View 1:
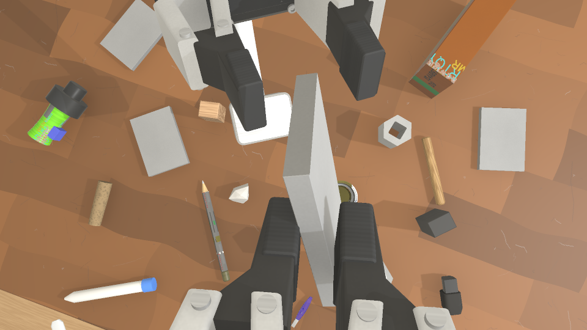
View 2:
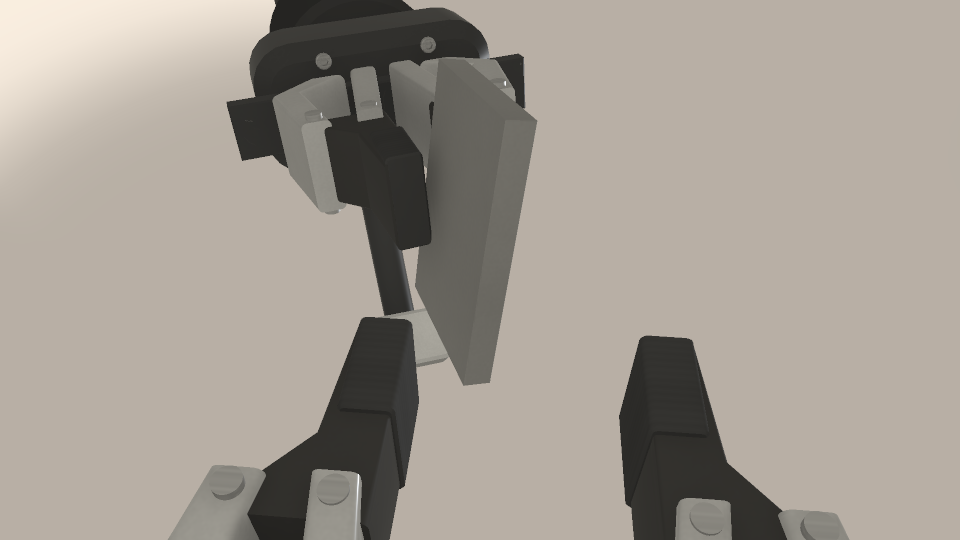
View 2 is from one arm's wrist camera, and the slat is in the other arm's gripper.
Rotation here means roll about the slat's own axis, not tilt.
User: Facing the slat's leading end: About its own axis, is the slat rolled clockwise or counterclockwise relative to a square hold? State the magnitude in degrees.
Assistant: clockwise, 12°
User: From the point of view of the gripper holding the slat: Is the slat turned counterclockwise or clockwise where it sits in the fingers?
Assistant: counterclockwise
